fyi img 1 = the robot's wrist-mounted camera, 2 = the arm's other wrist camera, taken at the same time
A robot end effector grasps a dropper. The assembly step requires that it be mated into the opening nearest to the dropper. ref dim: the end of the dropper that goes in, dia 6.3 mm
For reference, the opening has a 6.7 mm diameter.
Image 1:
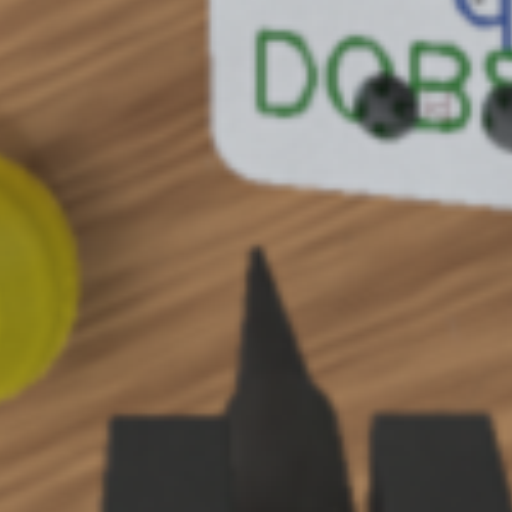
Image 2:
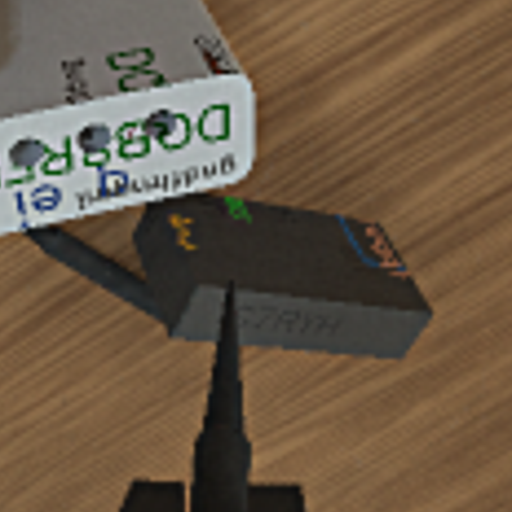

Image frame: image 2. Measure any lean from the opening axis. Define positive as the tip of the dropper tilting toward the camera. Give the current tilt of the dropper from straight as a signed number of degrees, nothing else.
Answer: -7
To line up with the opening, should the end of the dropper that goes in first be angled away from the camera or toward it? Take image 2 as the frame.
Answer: toward
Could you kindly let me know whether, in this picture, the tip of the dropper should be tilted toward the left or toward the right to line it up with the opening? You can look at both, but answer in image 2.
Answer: The tip should be tilted toward the left.
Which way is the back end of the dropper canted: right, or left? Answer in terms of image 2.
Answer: It's canted left.
